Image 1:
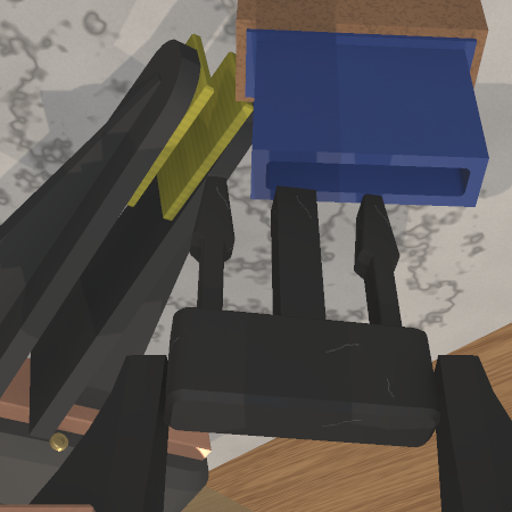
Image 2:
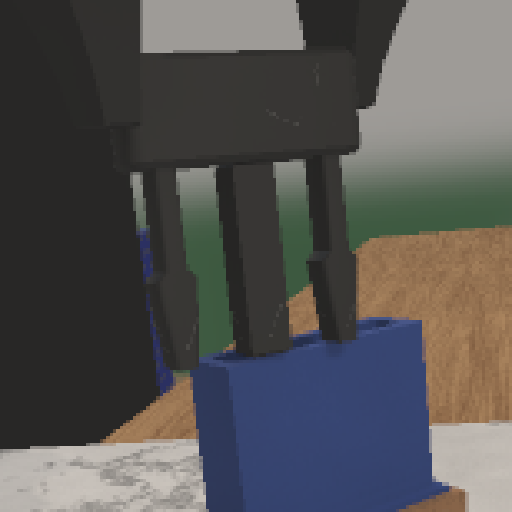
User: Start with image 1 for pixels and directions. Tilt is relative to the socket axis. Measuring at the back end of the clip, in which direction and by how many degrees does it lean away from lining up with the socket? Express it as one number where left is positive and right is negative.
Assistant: -2°
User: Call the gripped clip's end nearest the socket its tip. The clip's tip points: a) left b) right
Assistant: a
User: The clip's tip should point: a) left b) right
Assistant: b
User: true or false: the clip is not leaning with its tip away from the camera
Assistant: false
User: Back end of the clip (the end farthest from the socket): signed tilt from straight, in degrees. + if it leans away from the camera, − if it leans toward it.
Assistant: -2°
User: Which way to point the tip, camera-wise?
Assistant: Toward the camera.
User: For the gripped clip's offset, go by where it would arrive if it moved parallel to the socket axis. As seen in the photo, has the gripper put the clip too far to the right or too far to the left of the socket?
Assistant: It has put it too far to the left.
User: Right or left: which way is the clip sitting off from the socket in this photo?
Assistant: left
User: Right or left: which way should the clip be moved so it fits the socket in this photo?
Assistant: right
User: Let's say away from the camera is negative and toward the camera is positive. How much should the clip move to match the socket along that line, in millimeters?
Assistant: +3 mm
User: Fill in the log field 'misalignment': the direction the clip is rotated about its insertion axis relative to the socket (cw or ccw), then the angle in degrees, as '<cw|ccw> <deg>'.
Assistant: cw 8
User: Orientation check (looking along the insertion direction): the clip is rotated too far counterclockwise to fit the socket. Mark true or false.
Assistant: False
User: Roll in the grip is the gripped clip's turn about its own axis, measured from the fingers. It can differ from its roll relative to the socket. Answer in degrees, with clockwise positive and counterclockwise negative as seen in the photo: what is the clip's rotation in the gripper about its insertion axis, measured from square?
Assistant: +11°
